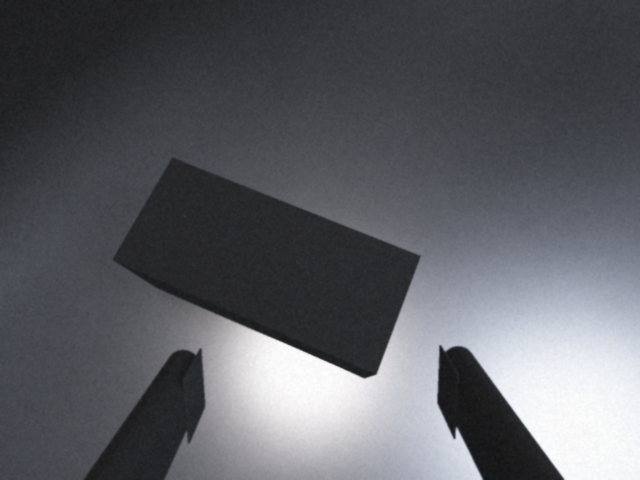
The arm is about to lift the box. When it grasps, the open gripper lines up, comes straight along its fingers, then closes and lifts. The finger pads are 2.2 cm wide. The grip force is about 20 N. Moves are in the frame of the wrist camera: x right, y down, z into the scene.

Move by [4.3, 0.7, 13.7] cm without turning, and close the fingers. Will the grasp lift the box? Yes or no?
No

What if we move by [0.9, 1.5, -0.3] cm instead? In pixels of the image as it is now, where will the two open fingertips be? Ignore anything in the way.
[229, 425] and [467, 421]

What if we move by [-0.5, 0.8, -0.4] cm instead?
[185, 404] and [426, 400]

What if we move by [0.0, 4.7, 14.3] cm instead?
[258, 384] and [382, 382]

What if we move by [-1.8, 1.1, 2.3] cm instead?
[173, 387] and [378, 384]

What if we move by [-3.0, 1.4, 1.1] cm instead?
[132, 406] and [351, 403]

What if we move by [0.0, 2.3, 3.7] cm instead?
[225, 404] and [416, 402]

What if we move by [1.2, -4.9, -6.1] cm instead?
[190, 237] and [563, 232]
